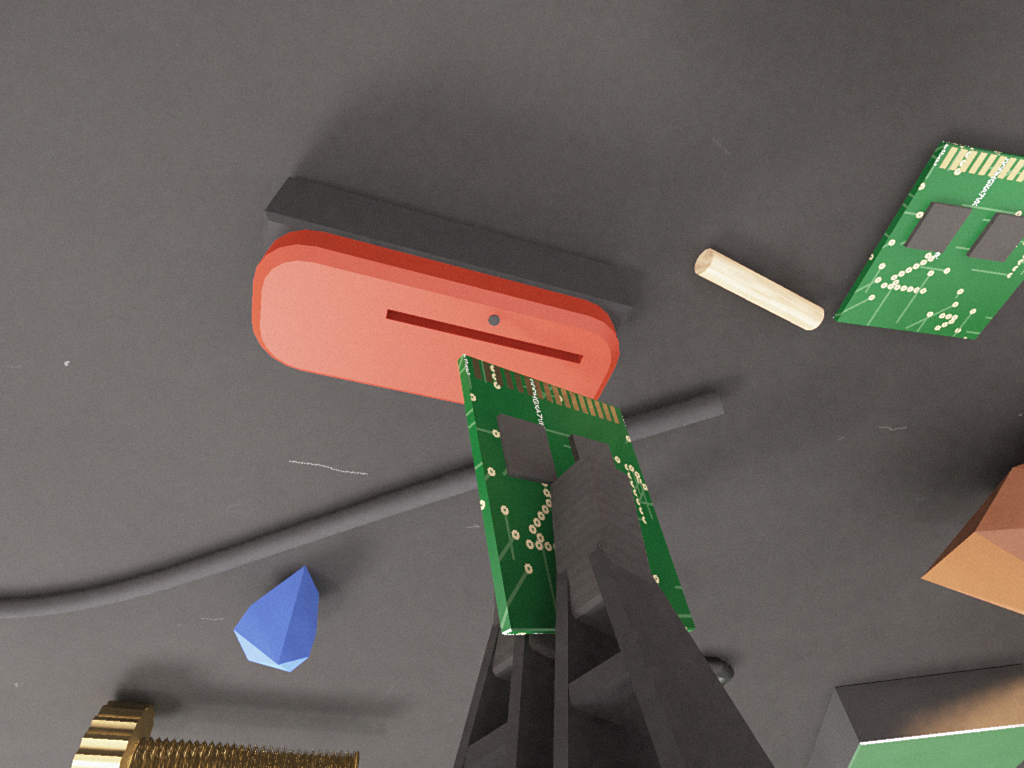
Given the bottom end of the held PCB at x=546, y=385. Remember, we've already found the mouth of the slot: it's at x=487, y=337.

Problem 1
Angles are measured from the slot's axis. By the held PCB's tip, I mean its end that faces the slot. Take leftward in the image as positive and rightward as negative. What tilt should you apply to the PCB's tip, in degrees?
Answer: -7°

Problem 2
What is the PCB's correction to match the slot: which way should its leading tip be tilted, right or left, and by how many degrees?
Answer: Right, 7 degrees

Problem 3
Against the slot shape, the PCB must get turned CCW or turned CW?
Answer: CCW

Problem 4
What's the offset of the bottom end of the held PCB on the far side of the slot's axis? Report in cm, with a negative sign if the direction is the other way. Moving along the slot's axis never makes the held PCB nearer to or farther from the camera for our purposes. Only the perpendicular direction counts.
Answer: 0.3

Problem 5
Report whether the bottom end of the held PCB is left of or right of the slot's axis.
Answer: Right

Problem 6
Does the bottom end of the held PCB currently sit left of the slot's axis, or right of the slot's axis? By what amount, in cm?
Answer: Right, 0.9 cm

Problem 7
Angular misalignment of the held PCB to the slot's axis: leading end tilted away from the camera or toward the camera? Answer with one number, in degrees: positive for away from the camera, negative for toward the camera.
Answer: -16

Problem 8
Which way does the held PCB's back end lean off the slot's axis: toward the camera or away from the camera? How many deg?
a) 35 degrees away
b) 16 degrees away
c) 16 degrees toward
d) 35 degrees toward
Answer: b
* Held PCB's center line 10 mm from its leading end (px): x=560, y=438
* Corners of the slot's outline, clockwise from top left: x=387, y=308, x=583, y=355, x=579, y=363, x=385, y=318
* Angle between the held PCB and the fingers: 22 degrees
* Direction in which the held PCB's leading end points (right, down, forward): [-0.18, -0.80, 0.57]
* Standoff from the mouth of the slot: 1.0 cm
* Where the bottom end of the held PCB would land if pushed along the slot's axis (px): x=541, y=350
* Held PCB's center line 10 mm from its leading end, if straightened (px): x=552, y=428
